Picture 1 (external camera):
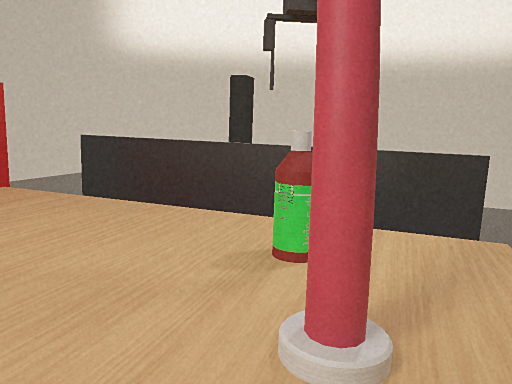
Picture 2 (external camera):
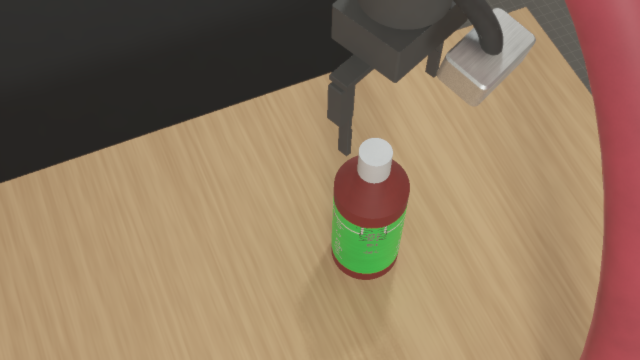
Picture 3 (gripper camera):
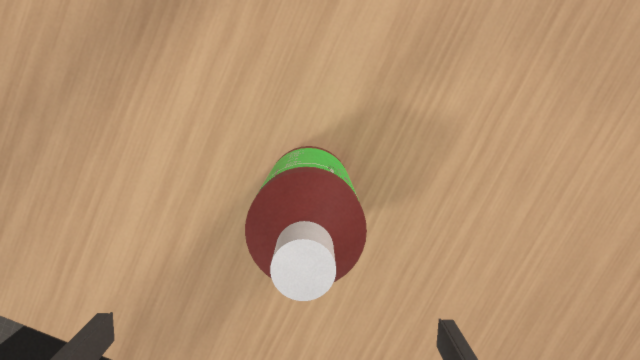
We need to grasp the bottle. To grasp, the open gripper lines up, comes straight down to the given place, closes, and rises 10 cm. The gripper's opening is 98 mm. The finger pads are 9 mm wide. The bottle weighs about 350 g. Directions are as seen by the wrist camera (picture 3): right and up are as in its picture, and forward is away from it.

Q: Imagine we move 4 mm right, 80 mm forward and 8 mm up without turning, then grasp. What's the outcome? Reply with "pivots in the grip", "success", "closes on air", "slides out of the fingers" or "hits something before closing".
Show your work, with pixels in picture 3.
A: Open fingertips: [199, 254] and [400, 258]
Their height above the table: 151 mm
Way in: clear.
The fingers overlap it by 27 mm from their tips.
Width at the pads: 27 mm
Once gripped, the pads press on it head-on.
Weight: about 350 g
Center of mass: [307, 208], 4 mm horizontally from the middle of where it's gripped
The pads can hold that.
Answer: success
